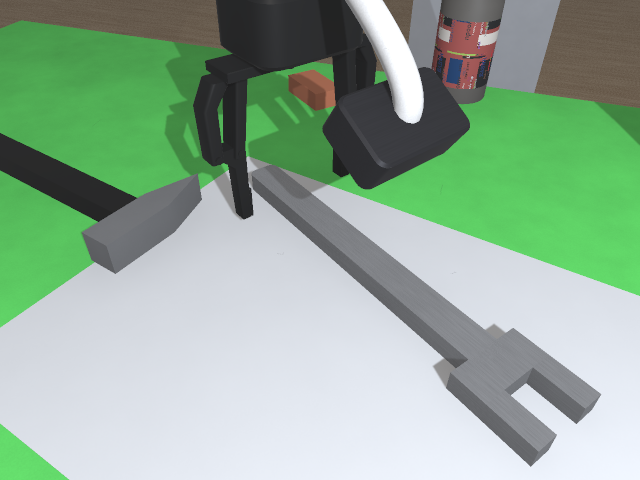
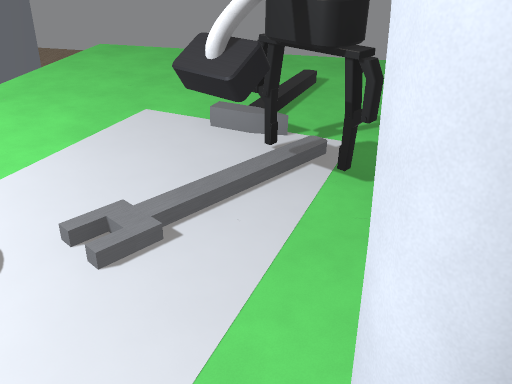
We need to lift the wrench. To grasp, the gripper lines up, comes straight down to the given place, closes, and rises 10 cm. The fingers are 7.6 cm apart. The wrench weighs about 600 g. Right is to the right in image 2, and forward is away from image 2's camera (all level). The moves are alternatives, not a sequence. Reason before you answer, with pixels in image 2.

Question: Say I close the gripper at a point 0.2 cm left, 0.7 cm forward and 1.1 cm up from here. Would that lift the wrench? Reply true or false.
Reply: Open fingertips: (272, 130) and (337, 152)
Their height above the table: 1.7 cm
Way in: clear.
Between the pads: nothing. They close 0.4 cm short of it.
Answer: false

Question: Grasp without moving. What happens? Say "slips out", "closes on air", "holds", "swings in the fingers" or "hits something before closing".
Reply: Open fingertips: (273, 144) and (340, 166)
Their height above the table: 0.6 cm
Way in: clear.
The fingers overlap it by 0.7 cm from their tips.
Width at the pads: 2.1 cm
Once gripped, the pads press on it head-on.
Weight: about 600 g
Center of mass: (213, 188), 10.7 cm horizontally from the middle of where it's gripped
That's more twist than the pads can resist.
Answer: swings in the fingers

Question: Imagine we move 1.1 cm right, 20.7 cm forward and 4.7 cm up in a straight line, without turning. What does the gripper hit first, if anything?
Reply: Path of the gripper's tip: (305, 154) to (302, 56)
Height above the table: 0.6 cm to 5.3 cm
After 3.4 cm, a finger hits the hammer at (272, 114).
Answer: The hammer

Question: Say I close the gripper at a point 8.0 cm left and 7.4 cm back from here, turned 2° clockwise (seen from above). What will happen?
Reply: Open fingertips: (181, 174) and (245, 207)
Their height above the table: 0.6 cm
Way in: clear.
The fingers overlap it by 0.7 cm from their tips.
Width at the pads: 2.0 cm
Once gripped, the pads press on it head-on.
Weight: about 600 g
Center of mass: (213, 188), 0.3 cm horizontally from the middle of where it's gripped
The pads can hold that.
Answer: It's held firmly, and lifts cleanly.

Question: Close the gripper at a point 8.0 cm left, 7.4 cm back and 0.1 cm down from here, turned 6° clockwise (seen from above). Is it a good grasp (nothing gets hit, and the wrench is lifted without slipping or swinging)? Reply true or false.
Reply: Open fingertips: (185, 174) and (244, 209)
Their height above the table: 0.5 cm
Way in: clear.
The fingers overlap it by 0.8 cm from their tips.
Width at the pads: 2.1 cm
Once gripped, the pads press on it about 5° from head-on.
Weight: about 600 g
Center of mass: (213, 188), 0.2 cm horizontally from the middle of where it's gripped
The pads can hold that.
Answer: true
